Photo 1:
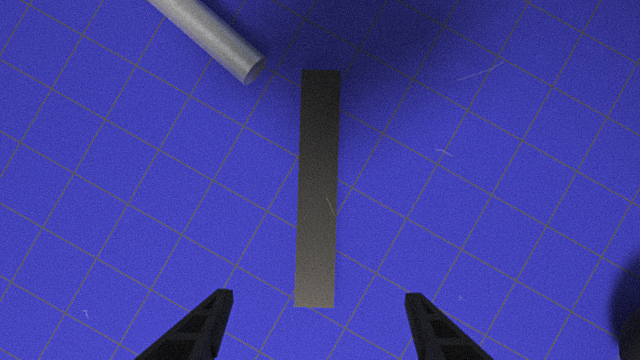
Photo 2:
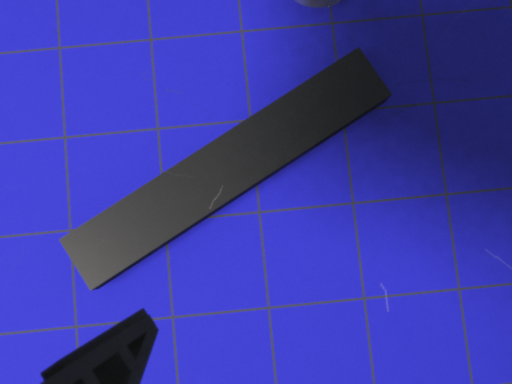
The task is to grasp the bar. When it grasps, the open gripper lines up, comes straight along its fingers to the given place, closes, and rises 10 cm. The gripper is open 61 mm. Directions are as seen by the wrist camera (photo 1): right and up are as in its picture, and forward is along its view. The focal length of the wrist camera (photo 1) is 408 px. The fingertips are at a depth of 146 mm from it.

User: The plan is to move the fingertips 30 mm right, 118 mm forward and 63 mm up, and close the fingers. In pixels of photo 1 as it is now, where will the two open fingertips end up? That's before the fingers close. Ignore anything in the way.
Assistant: (319, 146) and (413, 148)

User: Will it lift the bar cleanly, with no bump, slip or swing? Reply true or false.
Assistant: false

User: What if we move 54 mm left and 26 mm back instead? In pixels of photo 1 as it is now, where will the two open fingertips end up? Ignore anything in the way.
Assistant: (28, 320) and (236, 324)

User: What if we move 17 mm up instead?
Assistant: (233, 246) and (404, 249)

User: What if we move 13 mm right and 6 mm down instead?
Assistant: (271, 311) and (442, 315)

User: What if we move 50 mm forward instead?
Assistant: (255, 265) and (382, 268)

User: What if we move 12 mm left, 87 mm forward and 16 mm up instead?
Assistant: (244, 223) and (351, 225)

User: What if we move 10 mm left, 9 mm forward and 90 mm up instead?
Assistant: (211, 50) and (372, 53)

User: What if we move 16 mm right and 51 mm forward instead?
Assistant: (289, 265) and (415, 267)
